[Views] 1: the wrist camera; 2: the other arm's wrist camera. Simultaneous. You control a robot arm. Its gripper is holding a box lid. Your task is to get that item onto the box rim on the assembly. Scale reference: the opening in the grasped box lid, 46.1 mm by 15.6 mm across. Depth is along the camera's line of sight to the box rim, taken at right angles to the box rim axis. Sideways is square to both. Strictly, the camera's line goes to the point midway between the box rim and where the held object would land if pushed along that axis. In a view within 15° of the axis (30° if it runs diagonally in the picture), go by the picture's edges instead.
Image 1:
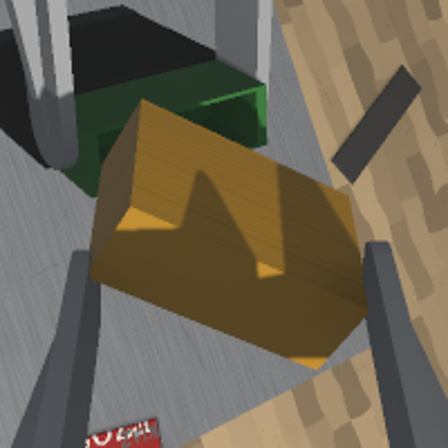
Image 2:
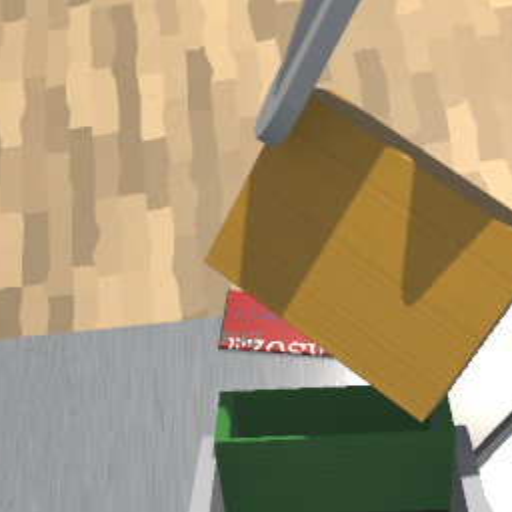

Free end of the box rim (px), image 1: [181, 139]
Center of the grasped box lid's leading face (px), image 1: [226, 179]
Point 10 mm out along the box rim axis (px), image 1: [206, 155]
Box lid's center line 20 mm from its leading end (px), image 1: [228, 241]
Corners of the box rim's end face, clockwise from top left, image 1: [84, 134], [266, 84], [267, 144], [91, 198]
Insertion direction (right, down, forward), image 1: [-0.52, -0.38, 0.77]
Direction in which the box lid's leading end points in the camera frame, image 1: [0.01, -0.60, 0.80]
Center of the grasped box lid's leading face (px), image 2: [327, 330]
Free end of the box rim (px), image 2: [332, 411]
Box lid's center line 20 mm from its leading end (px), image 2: [384, 239]
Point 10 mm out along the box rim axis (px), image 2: [331, 370]
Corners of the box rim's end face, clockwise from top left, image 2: [219, 391], [445, 381], [455, 432], [213, 442]
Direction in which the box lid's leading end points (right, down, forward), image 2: [-0.48, 0.77, 0.43]
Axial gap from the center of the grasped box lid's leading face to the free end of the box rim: 17.2 mm
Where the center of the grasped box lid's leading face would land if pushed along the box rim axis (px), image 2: [330, 401]
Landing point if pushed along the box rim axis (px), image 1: [183, 151]
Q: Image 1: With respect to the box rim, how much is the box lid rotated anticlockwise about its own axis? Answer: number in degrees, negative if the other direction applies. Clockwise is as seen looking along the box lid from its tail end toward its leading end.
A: -29
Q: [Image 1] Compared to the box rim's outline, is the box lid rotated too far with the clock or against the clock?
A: with
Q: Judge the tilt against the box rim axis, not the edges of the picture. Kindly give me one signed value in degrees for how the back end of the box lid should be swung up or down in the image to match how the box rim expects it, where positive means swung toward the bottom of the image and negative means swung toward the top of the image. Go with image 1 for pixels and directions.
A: -28°
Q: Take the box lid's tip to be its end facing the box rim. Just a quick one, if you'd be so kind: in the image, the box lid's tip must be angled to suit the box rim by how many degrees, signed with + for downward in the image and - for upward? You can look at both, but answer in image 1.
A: +28°
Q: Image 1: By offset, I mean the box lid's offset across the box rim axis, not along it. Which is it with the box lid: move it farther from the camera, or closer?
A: Move it closer to the camera, 2.1 mm.
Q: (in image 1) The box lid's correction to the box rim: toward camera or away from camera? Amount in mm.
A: Toward camera, 2.1 mm.
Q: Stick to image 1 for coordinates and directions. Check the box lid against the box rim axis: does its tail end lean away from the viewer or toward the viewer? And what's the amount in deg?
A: Toward, 19°
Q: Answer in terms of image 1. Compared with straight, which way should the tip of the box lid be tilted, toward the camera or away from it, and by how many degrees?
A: Toward the camera, 19°
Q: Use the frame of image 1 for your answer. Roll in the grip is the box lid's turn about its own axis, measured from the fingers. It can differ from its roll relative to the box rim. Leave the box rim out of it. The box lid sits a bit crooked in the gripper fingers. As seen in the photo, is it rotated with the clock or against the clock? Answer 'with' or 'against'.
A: with
